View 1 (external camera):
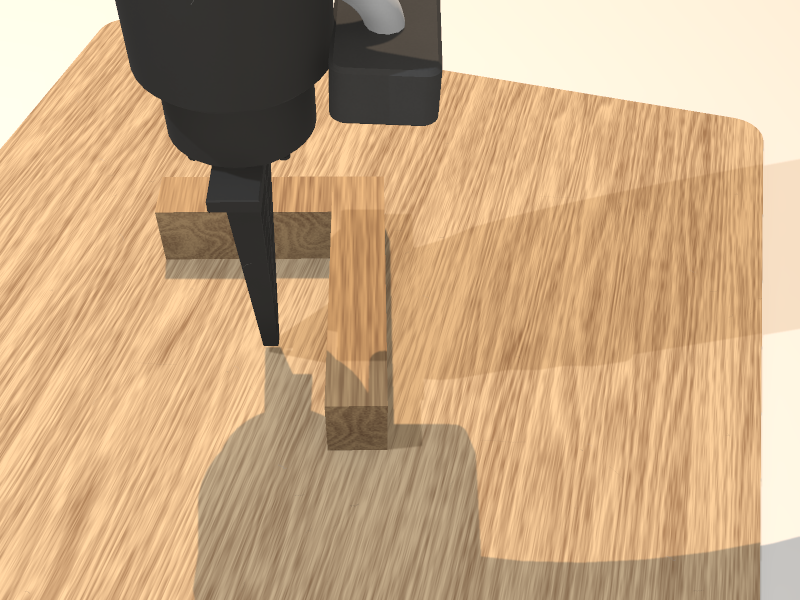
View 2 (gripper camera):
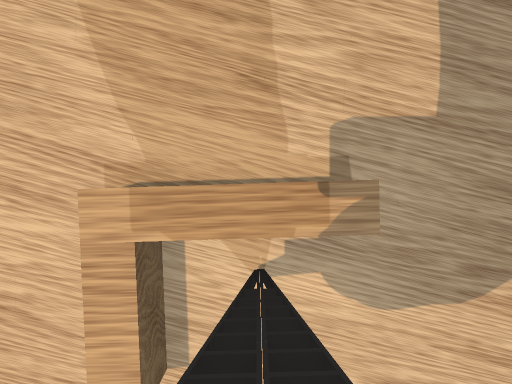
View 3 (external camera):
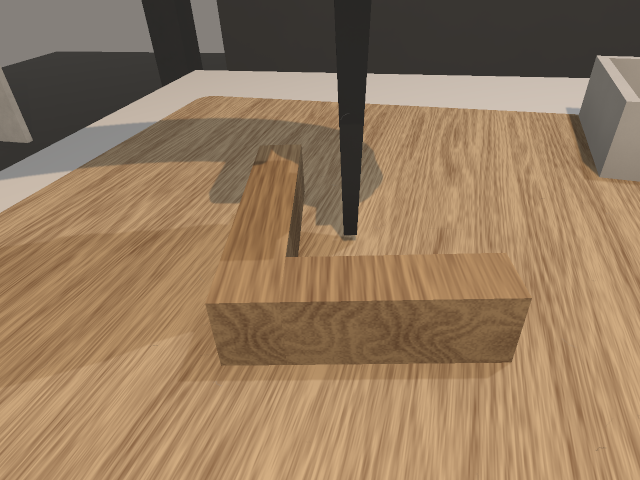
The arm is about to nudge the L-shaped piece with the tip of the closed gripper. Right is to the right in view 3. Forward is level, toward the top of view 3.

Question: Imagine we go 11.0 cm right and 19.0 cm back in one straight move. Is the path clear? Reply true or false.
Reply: false
